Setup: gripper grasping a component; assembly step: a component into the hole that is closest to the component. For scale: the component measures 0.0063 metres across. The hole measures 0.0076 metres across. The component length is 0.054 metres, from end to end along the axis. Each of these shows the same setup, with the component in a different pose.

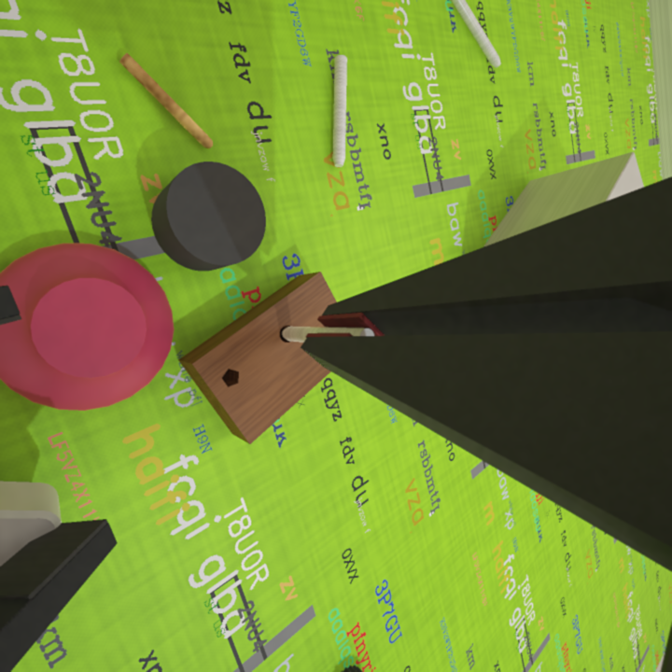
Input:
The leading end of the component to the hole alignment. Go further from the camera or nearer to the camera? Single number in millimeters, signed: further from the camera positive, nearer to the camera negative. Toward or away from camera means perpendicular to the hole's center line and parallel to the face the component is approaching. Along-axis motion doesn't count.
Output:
+0.4
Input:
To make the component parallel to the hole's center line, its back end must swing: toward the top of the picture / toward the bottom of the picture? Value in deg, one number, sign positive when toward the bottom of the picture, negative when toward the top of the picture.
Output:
0.0
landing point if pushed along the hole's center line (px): [286, 333]
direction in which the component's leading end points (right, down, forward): [-0.59, -0.03, 0.81]

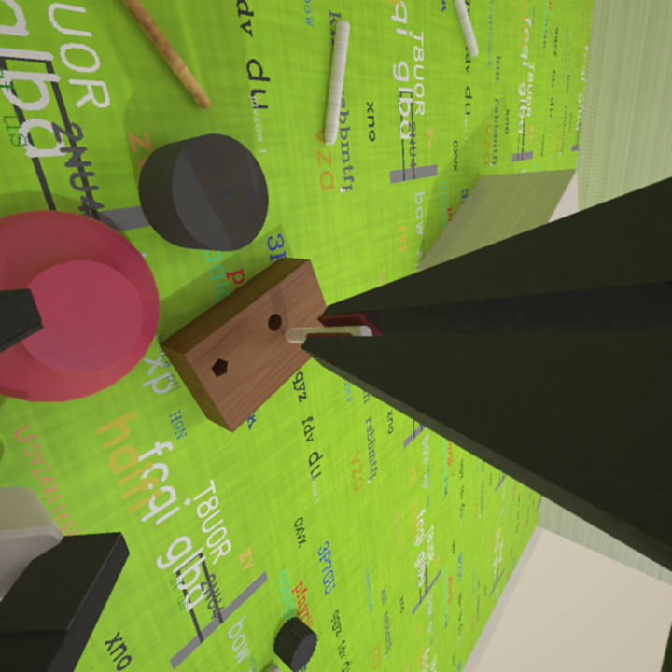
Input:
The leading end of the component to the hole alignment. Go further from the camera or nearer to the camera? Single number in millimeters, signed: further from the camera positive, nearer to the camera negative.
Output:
-7.5
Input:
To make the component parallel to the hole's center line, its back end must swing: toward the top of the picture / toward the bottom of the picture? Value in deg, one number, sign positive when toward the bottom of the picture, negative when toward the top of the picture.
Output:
+7.0
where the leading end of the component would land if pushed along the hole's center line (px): [285, 334]
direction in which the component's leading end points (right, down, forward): [-0.55, 0.00, 0.83]

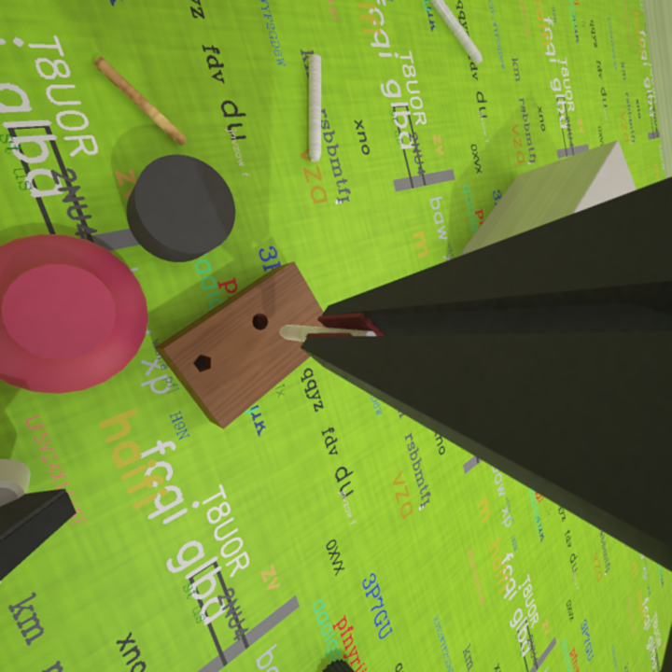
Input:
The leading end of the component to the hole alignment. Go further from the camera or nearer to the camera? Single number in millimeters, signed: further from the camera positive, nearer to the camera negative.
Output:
-5.7
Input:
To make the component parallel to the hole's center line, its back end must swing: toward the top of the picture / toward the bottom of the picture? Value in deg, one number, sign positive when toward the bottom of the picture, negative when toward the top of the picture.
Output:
-4.0
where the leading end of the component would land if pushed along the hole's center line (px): [272, 331]
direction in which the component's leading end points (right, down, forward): [-0.63, -0.06, 0.77]

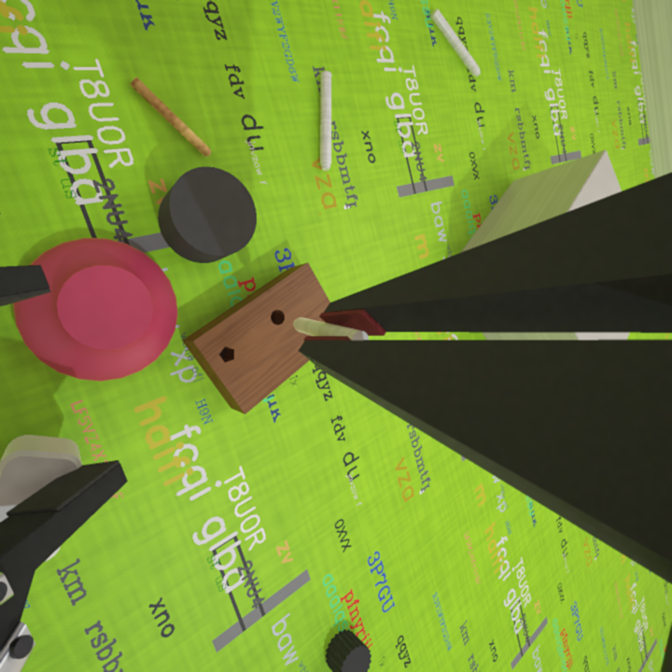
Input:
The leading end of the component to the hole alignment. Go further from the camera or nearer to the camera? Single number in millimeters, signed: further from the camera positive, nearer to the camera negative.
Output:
+2.2
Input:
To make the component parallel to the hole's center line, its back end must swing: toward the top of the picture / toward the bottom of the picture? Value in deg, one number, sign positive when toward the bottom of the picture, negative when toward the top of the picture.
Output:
-6.6
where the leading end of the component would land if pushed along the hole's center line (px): [274, 324]
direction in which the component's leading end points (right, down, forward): [-0.46, -0.13, 0.88]

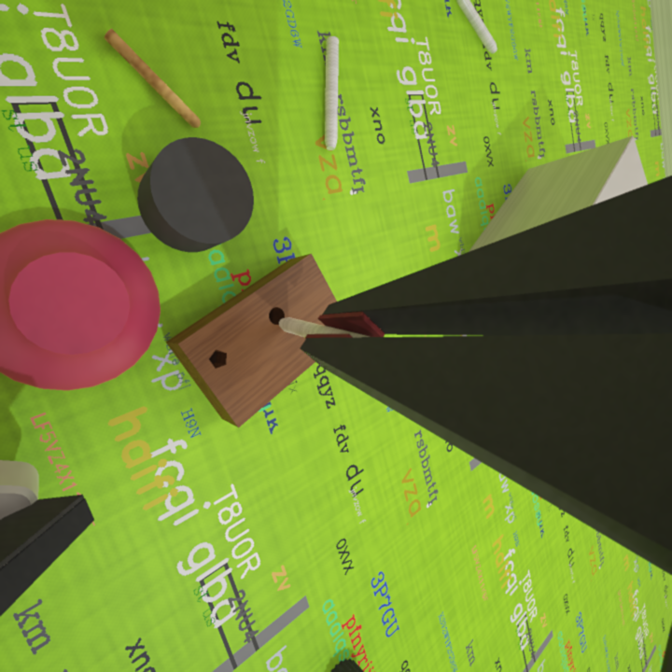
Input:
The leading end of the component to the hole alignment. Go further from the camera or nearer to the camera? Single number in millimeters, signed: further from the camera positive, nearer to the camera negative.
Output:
-2.6
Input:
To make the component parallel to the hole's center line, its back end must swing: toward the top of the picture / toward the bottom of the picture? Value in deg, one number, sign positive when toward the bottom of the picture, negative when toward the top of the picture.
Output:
-8.5
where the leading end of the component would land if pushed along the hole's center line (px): [282, 323]
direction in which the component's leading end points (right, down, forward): [-0.65, -0.17, 0.74]

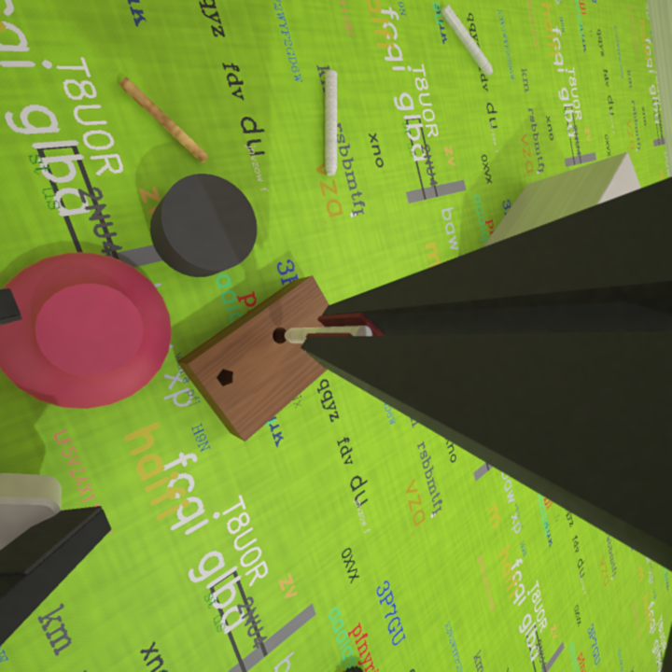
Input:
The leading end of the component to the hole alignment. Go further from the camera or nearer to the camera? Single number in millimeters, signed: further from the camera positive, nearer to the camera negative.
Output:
0.0
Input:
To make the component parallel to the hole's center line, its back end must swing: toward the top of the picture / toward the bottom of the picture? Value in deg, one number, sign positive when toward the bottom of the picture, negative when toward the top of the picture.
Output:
0.0
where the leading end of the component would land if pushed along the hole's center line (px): [280, 335]
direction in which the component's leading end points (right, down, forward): [-0.55, 0.00, 0.83]

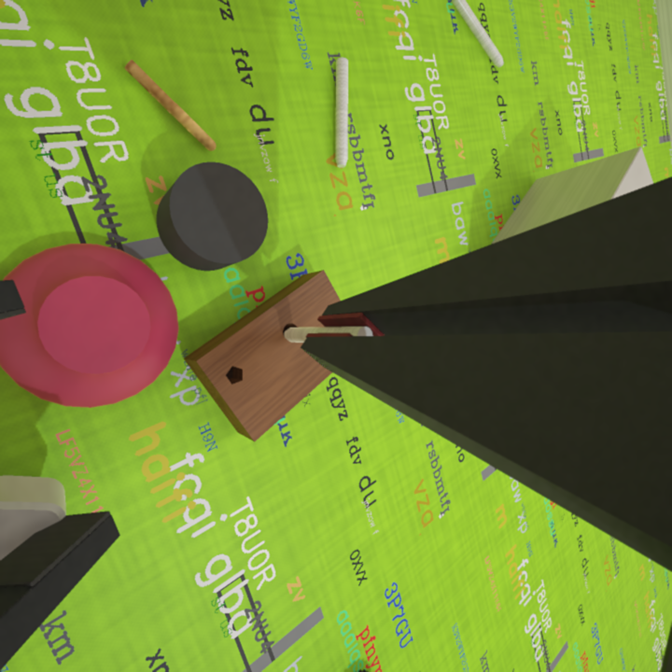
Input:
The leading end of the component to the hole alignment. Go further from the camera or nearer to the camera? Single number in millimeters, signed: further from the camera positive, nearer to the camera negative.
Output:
+1.2
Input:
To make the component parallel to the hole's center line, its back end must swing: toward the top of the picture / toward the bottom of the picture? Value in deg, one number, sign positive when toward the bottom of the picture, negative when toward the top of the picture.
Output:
-0.2
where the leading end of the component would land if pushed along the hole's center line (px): [288, 334]
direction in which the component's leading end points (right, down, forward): [-0.56, -0.01, 0.83]

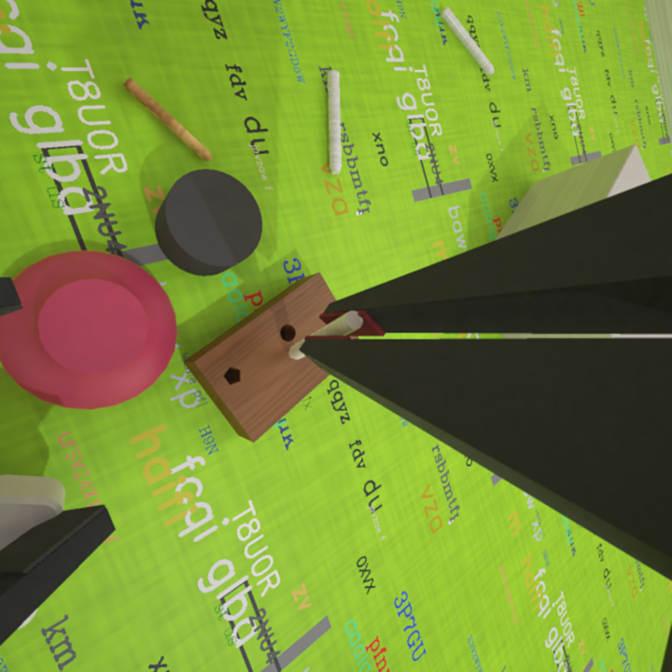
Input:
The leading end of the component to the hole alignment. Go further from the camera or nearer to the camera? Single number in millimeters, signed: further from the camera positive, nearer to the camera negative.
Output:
-0.3
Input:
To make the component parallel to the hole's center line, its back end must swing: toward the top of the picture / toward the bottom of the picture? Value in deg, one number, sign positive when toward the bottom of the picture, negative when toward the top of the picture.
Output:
+11.5
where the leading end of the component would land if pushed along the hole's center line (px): [289, 353]
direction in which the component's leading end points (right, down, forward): [-0.45, 0.24, 0.86]
